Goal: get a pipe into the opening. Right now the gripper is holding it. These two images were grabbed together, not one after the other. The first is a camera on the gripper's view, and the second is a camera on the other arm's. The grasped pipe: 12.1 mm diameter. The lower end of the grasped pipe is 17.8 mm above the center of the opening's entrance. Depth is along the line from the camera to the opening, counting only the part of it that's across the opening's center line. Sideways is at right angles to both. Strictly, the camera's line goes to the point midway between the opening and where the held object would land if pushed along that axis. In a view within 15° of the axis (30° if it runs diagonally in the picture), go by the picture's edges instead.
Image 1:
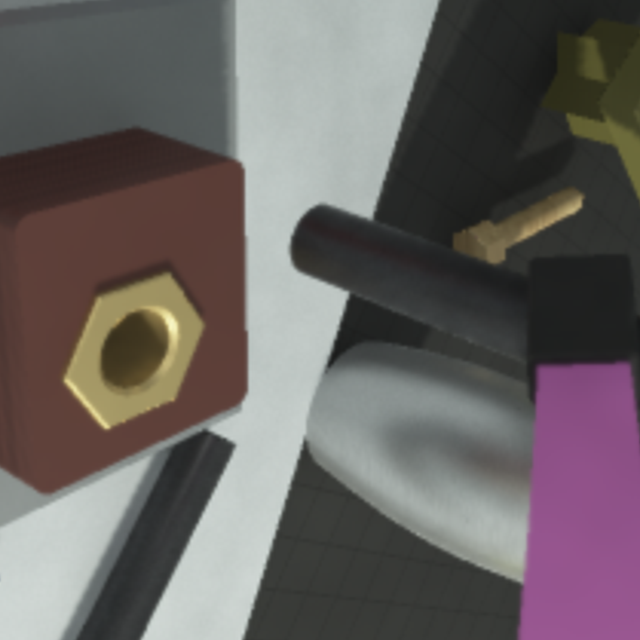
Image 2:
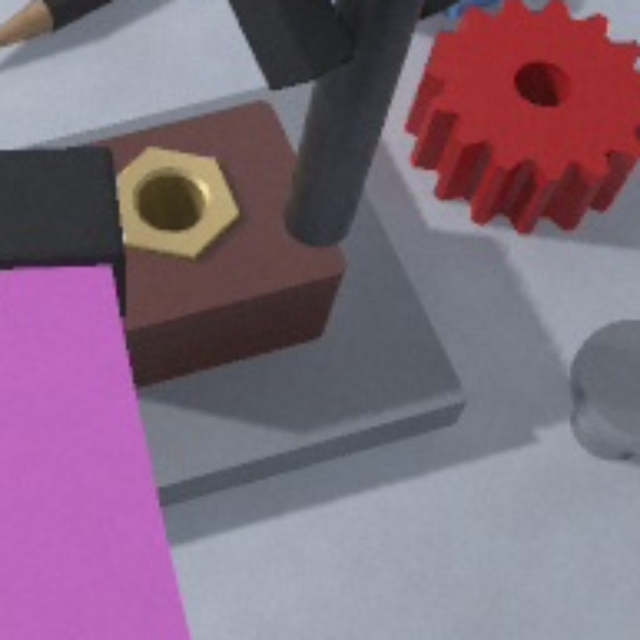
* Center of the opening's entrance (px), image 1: x=139, y=350
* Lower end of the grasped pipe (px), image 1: x=316, y=239
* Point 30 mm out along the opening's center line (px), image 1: x=267, y=413
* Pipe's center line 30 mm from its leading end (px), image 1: x=462, y=294
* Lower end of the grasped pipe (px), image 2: x=317, y=217
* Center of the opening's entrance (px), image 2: x=171, y=199
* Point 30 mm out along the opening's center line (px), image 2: x=183, y=105
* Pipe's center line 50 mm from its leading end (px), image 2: x=365, y=44
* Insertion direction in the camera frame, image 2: [0.03, 0.51, 0.86]
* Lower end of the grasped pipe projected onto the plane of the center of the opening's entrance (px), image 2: x=302, y=269
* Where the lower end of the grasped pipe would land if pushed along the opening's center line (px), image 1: x=242, y=212
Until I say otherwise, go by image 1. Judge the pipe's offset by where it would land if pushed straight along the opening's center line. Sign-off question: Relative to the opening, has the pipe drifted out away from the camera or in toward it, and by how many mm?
Out away from the camera, 7 mm
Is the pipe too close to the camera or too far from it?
Too far
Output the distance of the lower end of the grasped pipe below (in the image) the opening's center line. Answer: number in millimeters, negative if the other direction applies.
-28
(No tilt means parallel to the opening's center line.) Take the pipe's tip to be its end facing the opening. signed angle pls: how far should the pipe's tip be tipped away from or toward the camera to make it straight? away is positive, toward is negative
+3°
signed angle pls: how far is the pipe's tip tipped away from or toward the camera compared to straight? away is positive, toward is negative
-3°
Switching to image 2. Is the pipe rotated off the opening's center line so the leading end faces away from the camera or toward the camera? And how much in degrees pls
Away, 3 degrees
